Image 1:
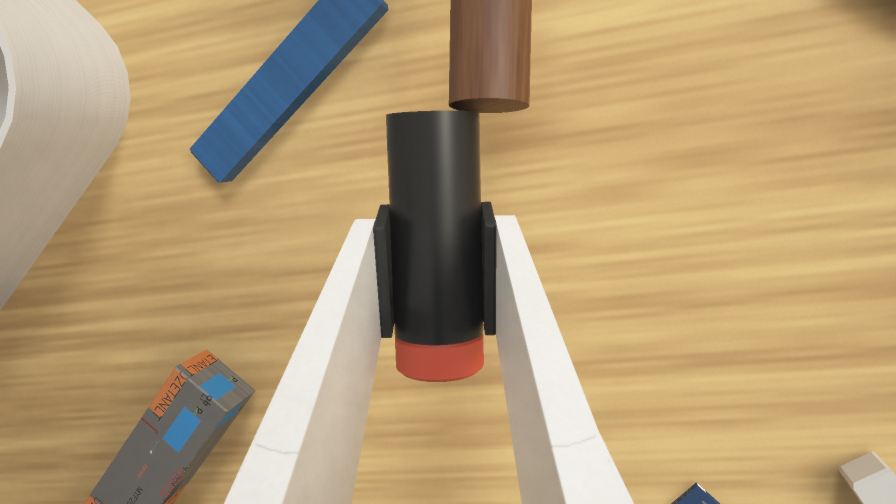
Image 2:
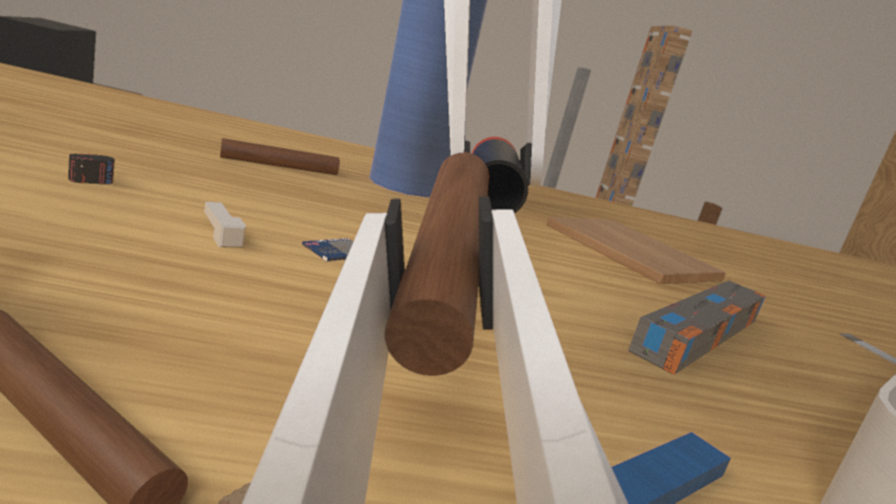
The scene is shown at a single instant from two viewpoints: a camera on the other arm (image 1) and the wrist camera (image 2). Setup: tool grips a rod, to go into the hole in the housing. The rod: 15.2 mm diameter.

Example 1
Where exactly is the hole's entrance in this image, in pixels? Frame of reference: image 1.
(432, 114)
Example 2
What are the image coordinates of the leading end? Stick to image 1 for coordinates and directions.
(488, 106)
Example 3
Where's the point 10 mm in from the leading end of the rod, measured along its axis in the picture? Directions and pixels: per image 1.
(489, 52)
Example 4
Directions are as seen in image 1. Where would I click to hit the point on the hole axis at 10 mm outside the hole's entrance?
(431, 60)
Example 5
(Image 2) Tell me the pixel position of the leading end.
(463, 176)
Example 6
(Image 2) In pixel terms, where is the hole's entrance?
(498, 189)
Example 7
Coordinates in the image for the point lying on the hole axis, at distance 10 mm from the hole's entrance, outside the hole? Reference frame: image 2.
(499, 197)
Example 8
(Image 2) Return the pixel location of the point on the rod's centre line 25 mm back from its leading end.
(457, 205)
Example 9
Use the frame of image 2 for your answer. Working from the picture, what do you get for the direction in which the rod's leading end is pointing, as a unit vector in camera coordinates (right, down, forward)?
[0.09, -0.41, 0.91]
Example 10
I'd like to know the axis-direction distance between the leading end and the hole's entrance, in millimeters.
1.0
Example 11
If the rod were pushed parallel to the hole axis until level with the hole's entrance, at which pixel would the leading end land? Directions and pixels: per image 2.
(463, 176)
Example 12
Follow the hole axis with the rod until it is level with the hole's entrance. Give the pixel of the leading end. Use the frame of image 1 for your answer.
(488, 111)
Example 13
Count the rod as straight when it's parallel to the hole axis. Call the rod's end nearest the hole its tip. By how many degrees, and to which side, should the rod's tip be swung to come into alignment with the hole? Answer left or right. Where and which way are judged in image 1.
2 degrees, right
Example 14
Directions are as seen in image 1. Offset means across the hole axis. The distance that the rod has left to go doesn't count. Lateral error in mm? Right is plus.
10.8 mm
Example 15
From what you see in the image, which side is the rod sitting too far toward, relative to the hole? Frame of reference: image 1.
The right
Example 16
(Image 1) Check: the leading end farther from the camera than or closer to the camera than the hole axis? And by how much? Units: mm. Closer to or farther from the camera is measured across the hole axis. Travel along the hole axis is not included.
3.5 mm closer
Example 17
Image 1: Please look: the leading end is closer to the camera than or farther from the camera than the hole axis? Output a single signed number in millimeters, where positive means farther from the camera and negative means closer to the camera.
-3.5
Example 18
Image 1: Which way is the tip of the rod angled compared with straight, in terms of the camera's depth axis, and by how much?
Toward the camera, 6°
